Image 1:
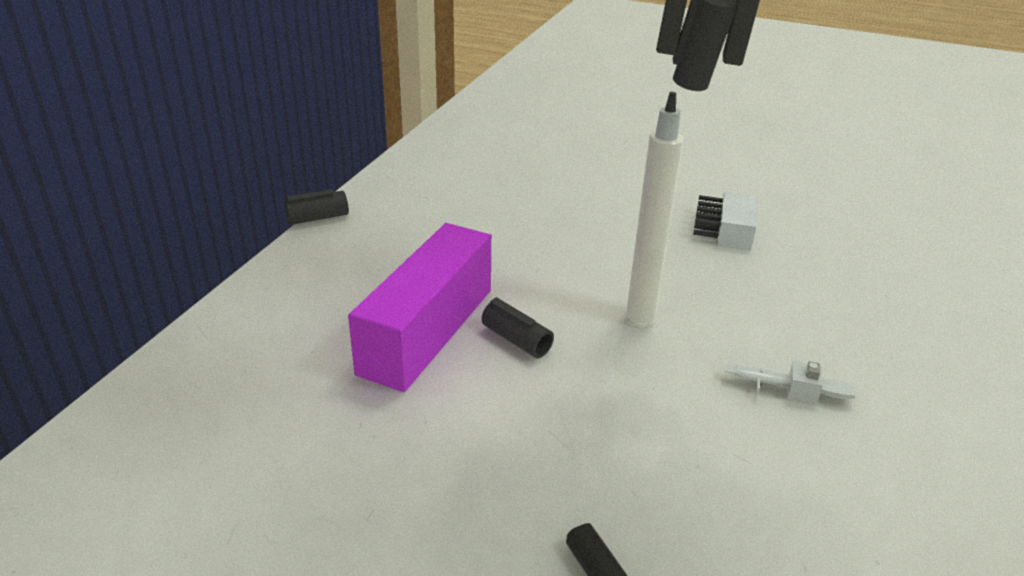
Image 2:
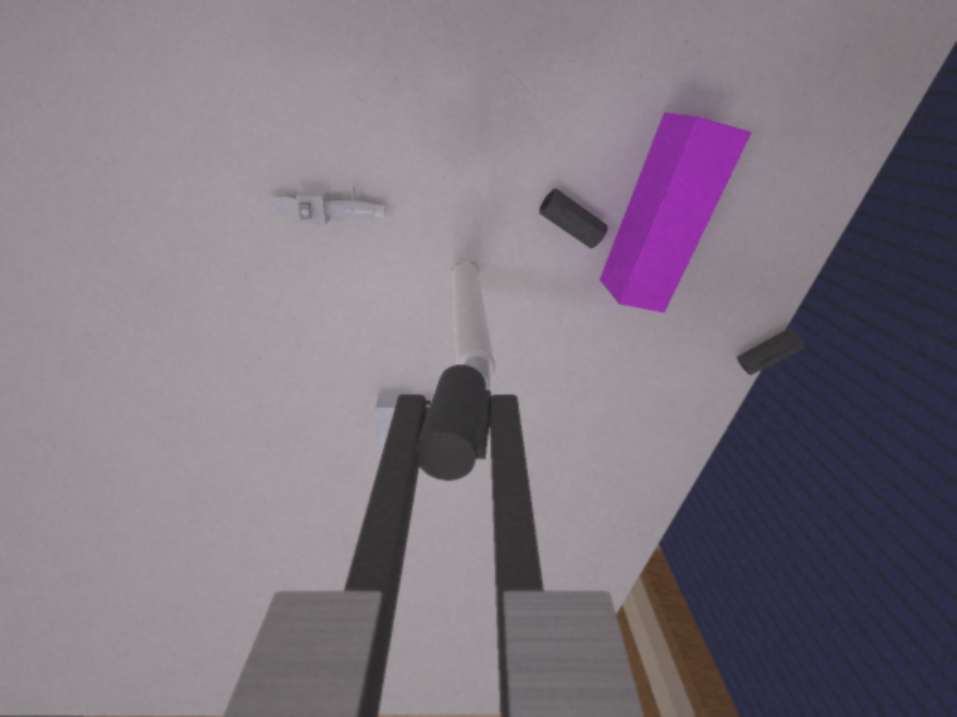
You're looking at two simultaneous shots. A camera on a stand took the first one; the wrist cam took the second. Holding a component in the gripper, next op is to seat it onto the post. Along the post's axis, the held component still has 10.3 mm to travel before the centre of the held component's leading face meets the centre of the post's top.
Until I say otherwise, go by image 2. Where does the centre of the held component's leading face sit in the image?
(462, 385)
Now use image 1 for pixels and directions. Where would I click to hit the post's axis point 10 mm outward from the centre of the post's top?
(676, 71)
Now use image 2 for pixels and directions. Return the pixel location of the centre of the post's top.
(479, 398)
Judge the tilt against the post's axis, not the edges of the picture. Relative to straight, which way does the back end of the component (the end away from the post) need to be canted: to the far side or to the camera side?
Far side
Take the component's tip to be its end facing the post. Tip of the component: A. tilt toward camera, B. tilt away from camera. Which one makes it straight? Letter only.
A
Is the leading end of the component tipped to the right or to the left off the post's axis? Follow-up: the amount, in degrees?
9° right
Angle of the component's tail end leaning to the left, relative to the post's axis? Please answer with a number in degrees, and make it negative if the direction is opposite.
9
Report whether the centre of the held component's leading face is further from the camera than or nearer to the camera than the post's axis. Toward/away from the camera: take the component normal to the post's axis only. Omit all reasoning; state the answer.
nearer
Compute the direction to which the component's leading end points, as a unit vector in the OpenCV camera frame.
[0.09, -0.45, 0.89]
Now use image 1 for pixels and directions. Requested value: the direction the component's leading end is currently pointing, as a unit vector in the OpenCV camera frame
[-0.16, 0.74, 0.65]
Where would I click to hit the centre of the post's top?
(672, 92)
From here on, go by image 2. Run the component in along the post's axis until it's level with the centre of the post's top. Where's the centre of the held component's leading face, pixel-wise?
(461, 368)
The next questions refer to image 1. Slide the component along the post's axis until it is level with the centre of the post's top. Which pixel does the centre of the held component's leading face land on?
(686, 105)
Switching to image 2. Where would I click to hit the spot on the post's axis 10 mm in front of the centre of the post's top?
(481, 415)
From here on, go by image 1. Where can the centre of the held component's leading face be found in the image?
(690, 82)
